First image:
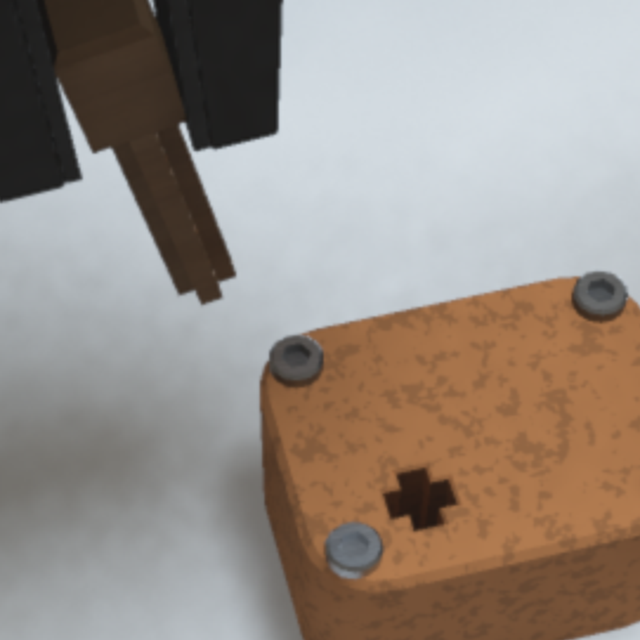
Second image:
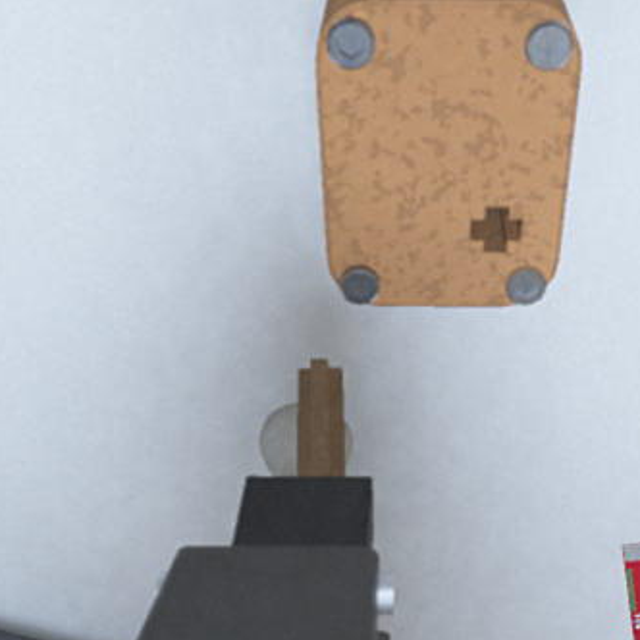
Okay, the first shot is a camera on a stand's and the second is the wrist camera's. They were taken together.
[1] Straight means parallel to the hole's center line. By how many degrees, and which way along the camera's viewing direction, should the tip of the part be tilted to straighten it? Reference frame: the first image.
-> 7° toward the camera
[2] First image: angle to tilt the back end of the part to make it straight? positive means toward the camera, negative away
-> -7°
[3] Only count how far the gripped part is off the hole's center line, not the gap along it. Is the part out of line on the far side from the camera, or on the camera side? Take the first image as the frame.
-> On the far side from the camera, 23.0 mm.
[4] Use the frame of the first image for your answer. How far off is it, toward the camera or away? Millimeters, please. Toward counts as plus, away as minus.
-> -23.0 mm
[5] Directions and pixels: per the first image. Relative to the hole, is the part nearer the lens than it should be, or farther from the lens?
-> Farther
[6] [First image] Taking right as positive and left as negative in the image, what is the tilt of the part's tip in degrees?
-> 10°
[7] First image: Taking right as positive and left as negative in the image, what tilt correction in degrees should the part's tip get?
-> -10°
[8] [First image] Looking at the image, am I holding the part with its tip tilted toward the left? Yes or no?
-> No
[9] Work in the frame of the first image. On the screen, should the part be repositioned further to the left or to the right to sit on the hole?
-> It should be repositioned further to the right.
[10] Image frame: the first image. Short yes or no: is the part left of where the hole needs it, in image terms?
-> Yes
